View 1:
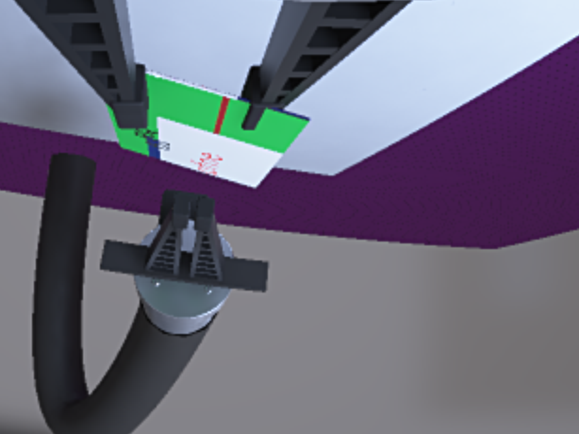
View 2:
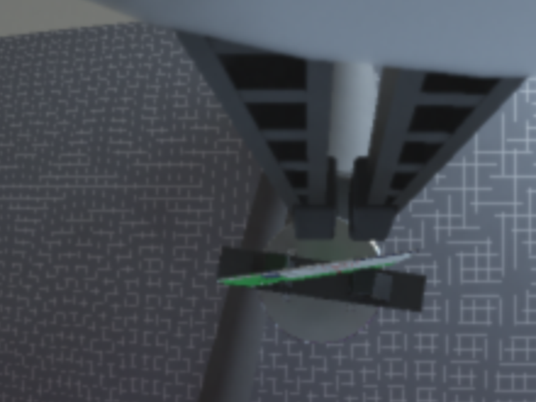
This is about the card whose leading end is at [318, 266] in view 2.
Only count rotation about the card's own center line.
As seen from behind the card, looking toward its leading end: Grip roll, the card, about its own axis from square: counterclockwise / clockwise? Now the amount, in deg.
Clockwise, 17°
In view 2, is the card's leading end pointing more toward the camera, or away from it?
Toward
